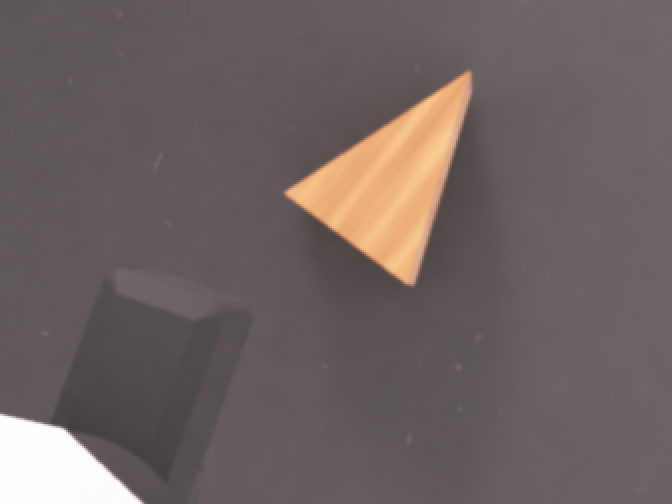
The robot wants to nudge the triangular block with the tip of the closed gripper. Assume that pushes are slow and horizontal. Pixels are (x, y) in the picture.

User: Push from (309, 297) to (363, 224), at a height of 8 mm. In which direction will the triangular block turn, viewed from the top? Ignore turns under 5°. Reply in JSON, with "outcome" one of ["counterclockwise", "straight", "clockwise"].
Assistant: {"outcome": "straight"}
